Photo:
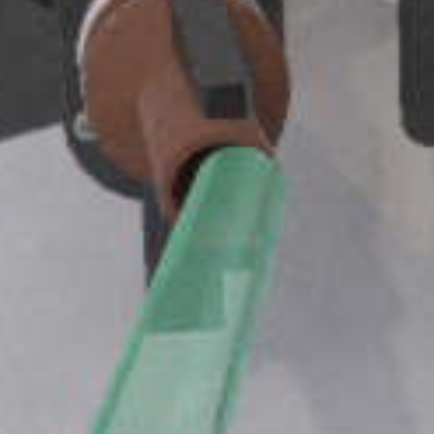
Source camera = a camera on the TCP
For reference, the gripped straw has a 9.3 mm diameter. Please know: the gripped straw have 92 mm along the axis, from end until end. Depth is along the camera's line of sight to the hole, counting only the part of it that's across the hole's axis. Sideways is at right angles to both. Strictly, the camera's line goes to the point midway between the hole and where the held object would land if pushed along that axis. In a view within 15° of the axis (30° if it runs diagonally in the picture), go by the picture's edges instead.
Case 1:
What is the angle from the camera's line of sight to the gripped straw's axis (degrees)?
23°
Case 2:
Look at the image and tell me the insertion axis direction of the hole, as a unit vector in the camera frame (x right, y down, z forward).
[-0.02, -0.21, 0.98]
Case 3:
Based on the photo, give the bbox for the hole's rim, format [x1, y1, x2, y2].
[172, 143, 272, 239]
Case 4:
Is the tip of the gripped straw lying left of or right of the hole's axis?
Right
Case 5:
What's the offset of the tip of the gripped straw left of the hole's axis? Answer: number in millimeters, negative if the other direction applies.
-2
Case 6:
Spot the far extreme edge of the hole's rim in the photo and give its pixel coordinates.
[238, 236]
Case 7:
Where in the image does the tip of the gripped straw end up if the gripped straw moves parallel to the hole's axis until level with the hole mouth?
[227, 154]
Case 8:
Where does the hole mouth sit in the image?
[222, 191]
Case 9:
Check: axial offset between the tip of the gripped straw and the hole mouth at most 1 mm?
No
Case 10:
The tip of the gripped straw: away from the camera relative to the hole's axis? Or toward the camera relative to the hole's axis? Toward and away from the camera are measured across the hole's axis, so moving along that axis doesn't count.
Toward
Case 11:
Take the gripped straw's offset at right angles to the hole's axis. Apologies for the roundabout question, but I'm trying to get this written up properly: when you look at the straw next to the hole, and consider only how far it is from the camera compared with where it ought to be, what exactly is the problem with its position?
It's too close to the camera
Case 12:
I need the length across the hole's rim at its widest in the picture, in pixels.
101 px
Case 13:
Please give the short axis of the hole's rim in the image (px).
95 px
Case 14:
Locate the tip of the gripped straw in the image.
[241, 190]
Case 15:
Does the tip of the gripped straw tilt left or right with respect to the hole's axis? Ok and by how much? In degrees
Right, 14°
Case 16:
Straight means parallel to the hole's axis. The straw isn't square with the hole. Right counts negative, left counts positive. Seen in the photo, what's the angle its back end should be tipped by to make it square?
-14°
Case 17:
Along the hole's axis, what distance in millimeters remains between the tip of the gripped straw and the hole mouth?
11 mm
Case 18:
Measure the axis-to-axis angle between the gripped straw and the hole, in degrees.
15°
